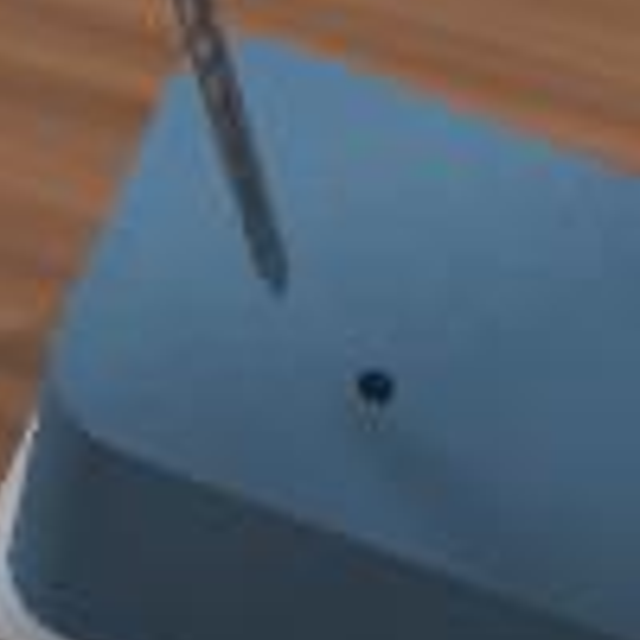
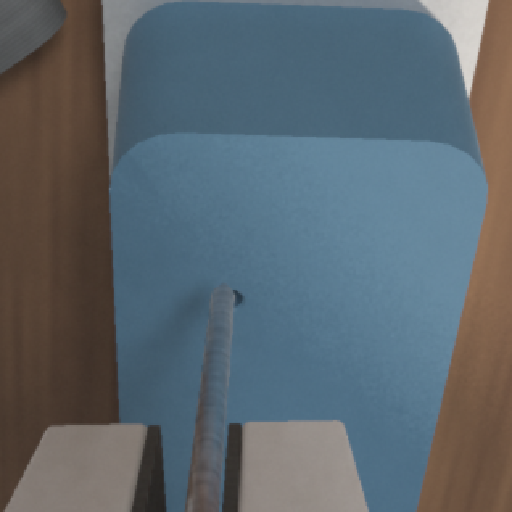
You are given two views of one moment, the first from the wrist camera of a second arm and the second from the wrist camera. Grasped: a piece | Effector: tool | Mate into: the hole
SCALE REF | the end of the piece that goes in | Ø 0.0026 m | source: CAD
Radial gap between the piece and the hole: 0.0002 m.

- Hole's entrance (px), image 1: (379, 386)
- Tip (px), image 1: (282, 299)
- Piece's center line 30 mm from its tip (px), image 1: (197, 12)
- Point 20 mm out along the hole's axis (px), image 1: (433, 226)
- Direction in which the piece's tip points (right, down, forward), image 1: [0.13, 0.51, 0.85]
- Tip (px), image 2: (224, 284)
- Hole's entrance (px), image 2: (230, 300)
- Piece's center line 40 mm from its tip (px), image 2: (208, 447)
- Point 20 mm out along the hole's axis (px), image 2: (230, 421)
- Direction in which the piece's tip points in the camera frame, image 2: [0.01, -0.46, 0.89]
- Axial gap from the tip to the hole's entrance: 7 mm
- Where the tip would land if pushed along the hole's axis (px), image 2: (224, 243)
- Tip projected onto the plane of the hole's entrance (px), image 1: (265, 354)

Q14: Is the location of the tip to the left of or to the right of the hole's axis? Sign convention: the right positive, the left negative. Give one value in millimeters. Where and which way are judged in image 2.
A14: -1

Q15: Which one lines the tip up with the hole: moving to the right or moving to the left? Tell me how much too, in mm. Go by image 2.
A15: Right, 1 mm

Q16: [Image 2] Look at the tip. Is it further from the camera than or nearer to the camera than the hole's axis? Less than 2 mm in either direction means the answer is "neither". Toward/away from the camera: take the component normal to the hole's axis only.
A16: Nearer

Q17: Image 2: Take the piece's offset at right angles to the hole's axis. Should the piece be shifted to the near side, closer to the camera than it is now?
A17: No

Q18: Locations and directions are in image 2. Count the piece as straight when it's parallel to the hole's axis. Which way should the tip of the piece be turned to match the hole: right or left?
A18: Left

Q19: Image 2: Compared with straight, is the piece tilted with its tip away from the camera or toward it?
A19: It's tilted with its tip away from the camera.

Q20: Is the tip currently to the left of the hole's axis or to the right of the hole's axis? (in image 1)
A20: Left

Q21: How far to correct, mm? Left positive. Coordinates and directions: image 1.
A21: -9 mm
